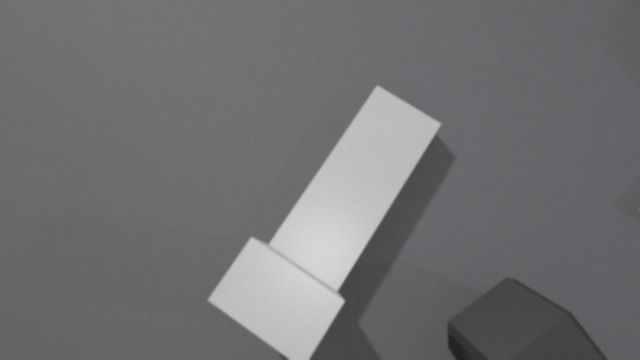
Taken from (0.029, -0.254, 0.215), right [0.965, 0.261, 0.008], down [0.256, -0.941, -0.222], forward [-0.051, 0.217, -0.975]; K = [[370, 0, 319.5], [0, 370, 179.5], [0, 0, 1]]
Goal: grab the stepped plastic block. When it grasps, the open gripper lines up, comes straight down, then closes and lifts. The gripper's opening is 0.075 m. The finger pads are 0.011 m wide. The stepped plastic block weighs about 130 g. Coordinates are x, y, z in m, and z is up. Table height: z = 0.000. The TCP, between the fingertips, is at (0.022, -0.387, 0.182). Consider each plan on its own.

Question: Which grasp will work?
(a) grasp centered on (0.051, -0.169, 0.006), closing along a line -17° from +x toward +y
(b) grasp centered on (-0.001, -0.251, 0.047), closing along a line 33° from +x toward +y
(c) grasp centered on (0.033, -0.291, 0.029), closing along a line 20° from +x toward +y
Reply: (a)

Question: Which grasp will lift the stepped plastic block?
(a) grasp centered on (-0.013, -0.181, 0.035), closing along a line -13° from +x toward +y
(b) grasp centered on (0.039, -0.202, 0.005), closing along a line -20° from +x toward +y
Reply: (b)

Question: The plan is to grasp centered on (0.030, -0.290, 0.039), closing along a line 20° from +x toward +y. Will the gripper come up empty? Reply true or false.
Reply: true

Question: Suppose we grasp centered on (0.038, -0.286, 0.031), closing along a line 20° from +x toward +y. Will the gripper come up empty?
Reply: Yes.
